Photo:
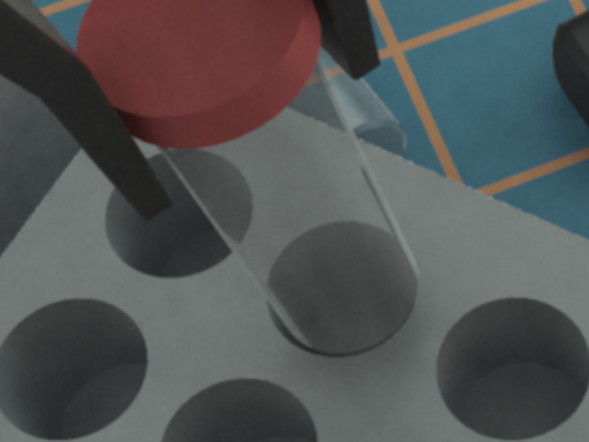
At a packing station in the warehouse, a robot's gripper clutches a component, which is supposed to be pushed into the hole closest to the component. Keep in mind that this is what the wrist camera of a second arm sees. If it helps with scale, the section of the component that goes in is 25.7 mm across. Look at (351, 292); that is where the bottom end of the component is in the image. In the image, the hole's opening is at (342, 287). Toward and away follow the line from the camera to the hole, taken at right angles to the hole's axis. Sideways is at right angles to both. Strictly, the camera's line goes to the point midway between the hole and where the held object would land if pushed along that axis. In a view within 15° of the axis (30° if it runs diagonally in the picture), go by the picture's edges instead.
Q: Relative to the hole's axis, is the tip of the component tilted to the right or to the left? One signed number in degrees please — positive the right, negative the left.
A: 5

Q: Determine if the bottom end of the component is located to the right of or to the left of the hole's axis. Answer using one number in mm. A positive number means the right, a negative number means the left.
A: 1.2

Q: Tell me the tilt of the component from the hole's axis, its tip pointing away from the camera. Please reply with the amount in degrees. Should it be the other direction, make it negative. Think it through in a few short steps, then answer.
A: Tip at (351, 292)
50 mm back along its center line: (244, 112)
If it were straight, that would be at (284, 131)
The difference has a component of 33.9 px further from the camera
At about 5.9 px/mm, that's 33.9 / 5.9 = 5.7 mm
Its tail end leans asin(5.7 / 50) = 7° that way, so its tip points nearer to the camera
Answer: -7

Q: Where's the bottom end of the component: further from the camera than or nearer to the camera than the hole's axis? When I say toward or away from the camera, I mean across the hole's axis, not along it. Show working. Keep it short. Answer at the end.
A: Tip at (351, 292), hole at (342, 287)
Gap along the axis ≈ 8.0 mm
Pushed straight in, it lands at (359, 312)
Its miss has a component of 29.2 px nearer to the camera
Scale that way ≈ 4.78 px/mm
Offset = 29.2 / 4.78 = 6.1 mm
Answer: Nearer

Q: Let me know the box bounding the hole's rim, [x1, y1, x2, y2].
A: [266, 221, 417, 356]

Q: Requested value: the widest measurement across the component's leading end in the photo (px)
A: 129

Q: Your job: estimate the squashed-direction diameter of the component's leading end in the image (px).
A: 105

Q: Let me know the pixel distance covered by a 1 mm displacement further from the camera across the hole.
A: 4.7

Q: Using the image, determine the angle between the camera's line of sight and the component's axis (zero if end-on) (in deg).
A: 36
